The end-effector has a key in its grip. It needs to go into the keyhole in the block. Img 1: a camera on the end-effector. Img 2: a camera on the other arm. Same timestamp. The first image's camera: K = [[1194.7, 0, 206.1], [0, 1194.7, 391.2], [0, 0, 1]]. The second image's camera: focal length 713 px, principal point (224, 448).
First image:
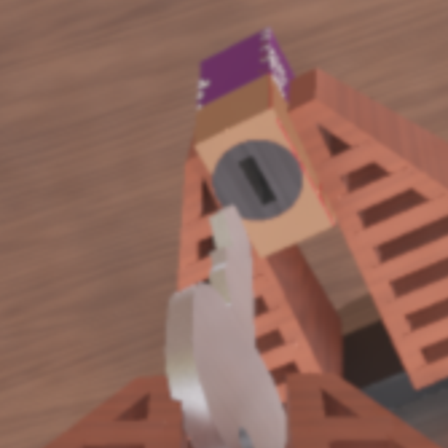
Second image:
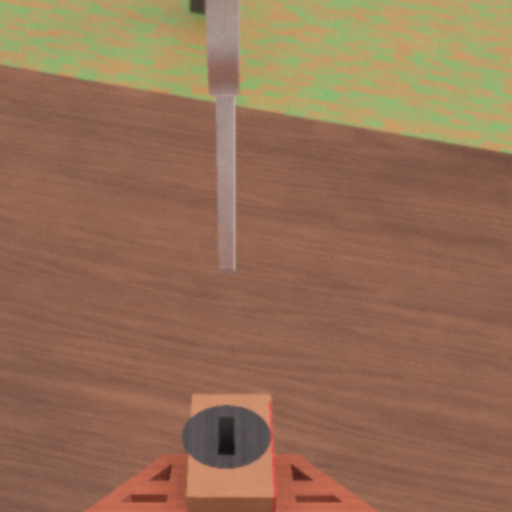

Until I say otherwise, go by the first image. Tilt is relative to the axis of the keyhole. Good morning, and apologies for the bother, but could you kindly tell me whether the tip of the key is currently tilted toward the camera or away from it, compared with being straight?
Toward
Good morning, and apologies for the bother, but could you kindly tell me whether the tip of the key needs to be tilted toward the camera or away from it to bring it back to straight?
Away
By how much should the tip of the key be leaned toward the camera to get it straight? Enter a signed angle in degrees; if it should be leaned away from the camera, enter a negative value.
-2°
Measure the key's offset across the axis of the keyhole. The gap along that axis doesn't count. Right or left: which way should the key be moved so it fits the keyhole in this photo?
right
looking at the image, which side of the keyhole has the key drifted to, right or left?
left
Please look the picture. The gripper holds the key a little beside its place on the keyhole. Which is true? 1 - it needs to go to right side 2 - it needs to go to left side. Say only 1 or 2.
1
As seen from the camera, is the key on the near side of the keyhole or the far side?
near
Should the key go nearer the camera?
No
